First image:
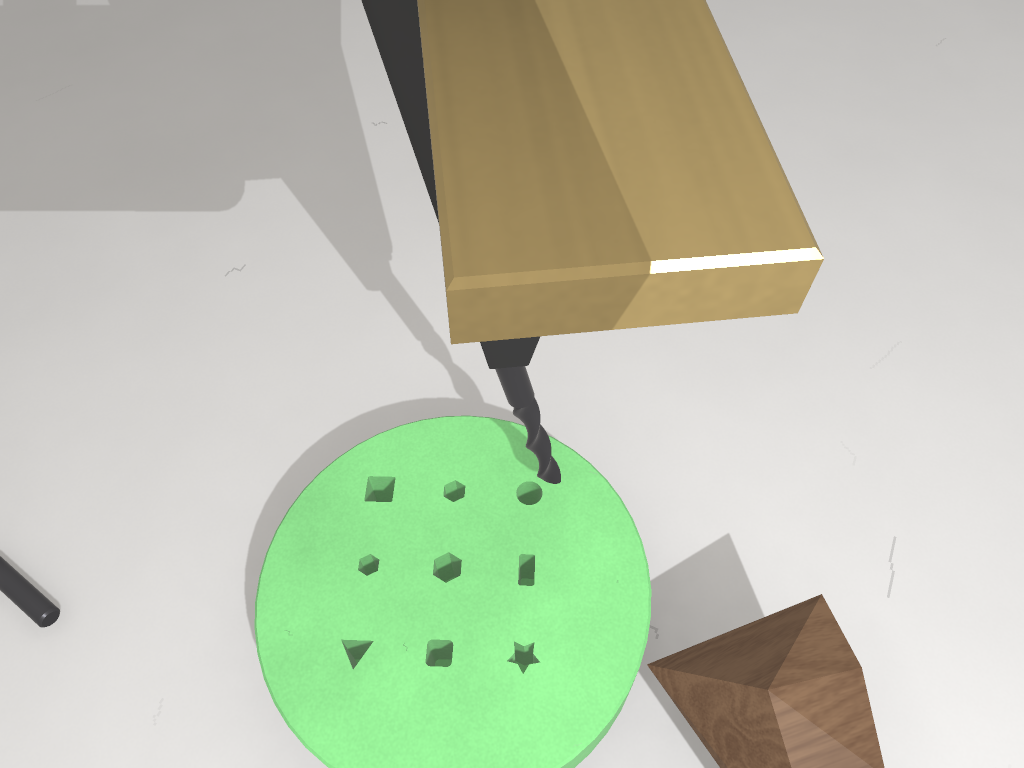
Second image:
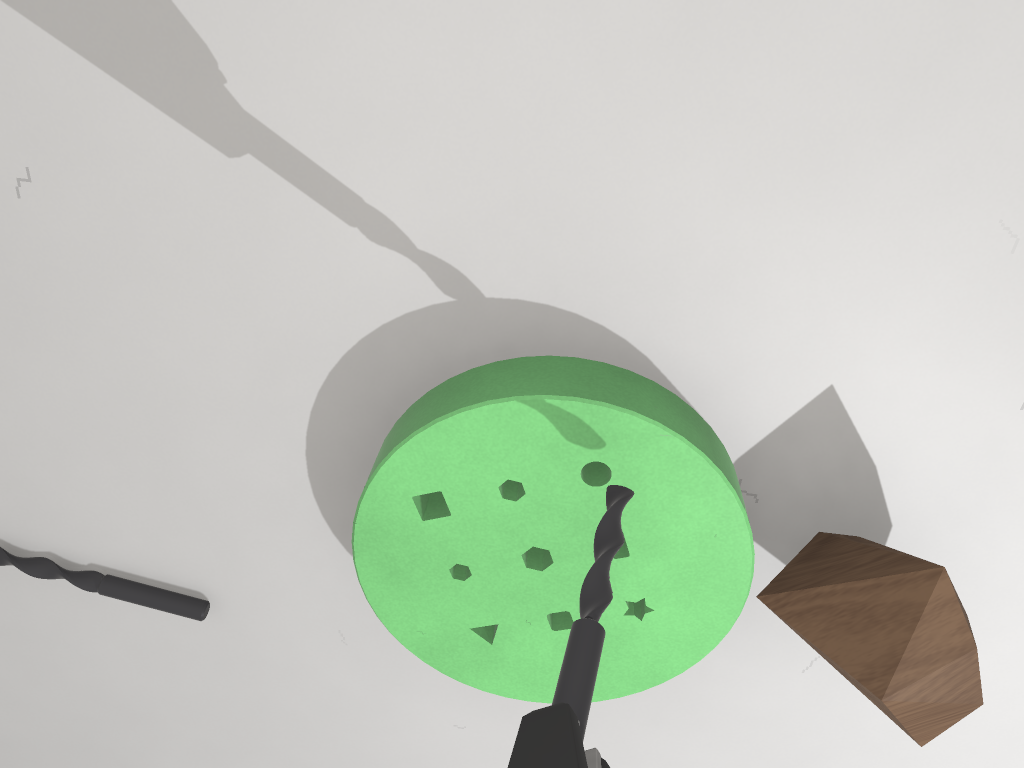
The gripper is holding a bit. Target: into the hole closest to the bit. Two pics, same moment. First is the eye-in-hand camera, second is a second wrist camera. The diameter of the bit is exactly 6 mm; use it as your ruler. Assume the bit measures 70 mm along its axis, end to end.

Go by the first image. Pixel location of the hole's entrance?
x=529, y=493
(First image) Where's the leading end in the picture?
x=550, y=478
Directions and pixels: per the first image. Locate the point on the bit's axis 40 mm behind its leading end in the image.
x=519, y=393
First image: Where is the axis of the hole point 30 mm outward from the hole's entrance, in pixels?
x=528, y=436
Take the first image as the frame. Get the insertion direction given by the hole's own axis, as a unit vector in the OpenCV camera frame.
[0.03, 0.56, 0.83]
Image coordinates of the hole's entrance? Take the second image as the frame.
x=596, y=474
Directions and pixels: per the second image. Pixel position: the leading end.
x=620, y=490
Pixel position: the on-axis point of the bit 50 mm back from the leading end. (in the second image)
x=576, y=683
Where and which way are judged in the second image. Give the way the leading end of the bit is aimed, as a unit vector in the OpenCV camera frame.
[0.26, -0.52, 0.81]
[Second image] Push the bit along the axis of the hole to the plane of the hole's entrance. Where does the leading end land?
x=619, y=468
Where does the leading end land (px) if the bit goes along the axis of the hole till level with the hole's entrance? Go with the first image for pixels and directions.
x=550, y=492
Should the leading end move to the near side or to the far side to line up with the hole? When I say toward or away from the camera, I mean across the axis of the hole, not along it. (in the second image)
far side
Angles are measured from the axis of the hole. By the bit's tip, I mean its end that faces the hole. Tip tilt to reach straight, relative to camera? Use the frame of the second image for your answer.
2° away from the camera.
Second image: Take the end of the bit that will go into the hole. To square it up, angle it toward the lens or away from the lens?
Away from the lens
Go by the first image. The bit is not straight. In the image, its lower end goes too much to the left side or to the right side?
right
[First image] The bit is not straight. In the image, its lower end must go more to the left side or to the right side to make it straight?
left
